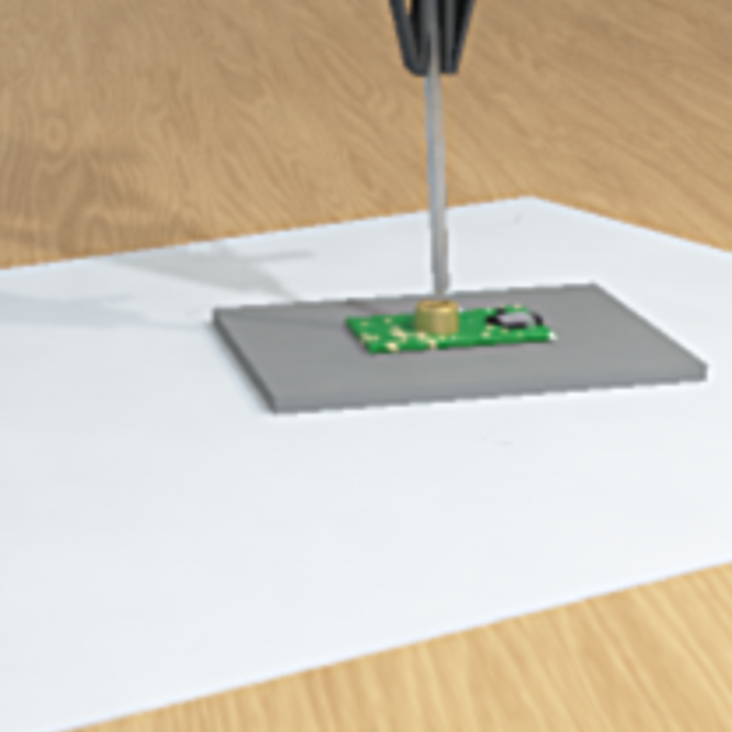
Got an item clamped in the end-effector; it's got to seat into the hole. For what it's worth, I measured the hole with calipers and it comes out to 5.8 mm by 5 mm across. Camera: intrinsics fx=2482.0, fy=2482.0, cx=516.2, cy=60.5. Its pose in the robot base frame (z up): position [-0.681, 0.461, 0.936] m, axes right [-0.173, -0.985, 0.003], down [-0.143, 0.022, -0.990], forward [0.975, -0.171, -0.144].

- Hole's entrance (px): [436, 303]
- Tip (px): [441, 290]
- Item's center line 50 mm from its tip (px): [433, 105]
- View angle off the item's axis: 79°
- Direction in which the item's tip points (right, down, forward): [0.04, 0.99, 0.10]
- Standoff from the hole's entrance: 2.7 mm
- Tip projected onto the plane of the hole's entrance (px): [441, 300]

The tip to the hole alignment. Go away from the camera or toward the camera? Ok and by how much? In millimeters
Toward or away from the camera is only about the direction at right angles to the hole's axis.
Can't tell exactly from this view: probably between 8.0 mm toward and 8.0 mm away. A closer look or another angle would help.

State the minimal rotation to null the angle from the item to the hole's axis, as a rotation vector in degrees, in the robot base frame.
[2, -3, 0]

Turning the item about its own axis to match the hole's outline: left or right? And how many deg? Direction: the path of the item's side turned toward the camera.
Unclear from this view: probably between 64° left and 21° right. A closer look or another angle would help.

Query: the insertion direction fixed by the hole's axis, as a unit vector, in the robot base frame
[0.00, 0.00, -1.00]

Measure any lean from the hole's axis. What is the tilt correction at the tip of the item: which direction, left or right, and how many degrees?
Left, 2°

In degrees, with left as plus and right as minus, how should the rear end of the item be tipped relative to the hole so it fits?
-2°

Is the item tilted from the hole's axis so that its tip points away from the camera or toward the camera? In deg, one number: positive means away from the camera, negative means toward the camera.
-2

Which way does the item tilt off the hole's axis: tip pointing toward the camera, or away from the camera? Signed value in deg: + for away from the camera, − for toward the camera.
-2
